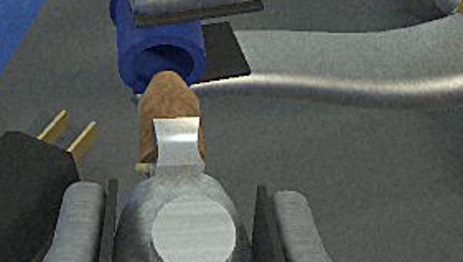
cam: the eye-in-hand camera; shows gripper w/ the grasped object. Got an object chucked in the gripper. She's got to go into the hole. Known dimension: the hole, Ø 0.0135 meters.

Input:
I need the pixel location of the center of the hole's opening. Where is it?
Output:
(162, 66)

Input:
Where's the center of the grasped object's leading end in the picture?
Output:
(166, 79)

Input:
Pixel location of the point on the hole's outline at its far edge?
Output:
(164, 86)

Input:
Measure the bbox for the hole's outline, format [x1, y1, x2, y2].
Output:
[131, 44, 194, 87]

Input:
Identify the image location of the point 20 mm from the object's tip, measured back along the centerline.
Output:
(173, 164)

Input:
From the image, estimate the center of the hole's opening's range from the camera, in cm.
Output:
17.1 cm

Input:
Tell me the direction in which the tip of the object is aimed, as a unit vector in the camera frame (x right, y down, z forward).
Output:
[-0.12, -0.72, 0.68]

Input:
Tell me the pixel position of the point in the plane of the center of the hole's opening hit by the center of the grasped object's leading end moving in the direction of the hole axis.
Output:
(163, 57)

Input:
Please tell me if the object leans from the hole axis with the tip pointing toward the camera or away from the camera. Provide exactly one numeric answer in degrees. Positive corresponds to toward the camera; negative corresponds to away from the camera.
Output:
+4

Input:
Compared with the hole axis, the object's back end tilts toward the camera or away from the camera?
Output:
away

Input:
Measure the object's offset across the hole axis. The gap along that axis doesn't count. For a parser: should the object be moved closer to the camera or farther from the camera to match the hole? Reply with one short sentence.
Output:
It should be moved farther from the camera.

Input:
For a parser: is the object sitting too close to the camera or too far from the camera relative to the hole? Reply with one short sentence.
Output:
It is too close to the camera.

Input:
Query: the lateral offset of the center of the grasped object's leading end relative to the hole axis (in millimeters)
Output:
2.7
